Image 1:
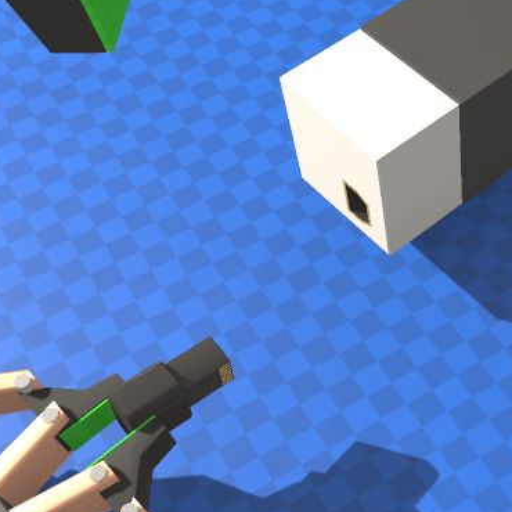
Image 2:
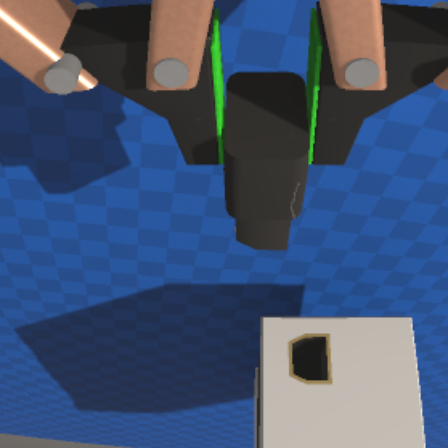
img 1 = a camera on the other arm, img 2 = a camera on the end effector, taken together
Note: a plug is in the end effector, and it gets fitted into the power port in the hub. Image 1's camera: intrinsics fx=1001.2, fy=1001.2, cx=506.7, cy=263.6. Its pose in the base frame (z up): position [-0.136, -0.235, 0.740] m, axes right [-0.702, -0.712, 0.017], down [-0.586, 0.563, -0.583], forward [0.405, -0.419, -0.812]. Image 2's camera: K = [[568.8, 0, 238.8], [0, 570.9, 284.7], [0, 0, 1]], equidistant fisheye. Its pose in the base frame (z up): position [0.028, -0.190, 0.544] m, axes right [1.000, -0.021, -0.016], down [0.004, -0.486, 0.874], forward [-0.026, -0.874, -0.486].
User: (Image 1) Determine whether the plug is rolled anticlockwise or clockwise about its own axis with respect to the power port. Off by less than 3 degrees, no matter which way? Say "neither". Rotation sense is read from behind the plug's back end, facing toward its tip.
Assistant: neither

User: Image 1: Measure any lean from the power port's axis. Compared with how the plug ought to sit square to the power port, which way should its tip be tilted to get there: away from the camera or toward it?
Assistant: Toward it

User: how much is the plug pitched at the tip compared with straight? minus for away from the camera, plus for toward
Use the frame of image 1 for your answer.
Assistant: -3.9°

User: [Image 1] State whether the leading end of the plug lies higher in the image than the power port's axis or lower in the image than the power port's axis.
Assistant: lower

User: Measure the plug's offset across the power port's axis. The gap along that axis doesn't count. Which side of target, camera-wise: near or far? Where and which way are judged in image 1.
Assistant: Near.

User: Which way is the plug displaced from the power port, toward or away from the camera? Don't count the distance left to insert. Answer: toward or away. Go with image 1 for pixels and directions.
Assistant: toward
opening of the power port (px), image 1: (357, 205)
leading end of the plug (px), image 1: (222, 359)
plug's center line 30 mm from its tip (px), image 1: (132, 416)
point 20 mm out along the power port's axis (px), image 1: (309, 238)
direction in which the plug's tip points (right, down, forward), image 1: [0.72, -0.50, 0.49]
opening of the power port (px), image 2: (309, 358)
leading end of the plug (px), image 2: (261, 220)
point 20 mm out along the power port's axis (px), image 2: (316, 331)
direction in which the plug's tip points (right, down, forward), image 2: [0.01, 0.40, 0.91]
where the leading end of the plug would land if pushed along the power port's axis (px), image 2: (258, 348)
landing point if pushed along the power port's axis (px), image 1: (389, 238)
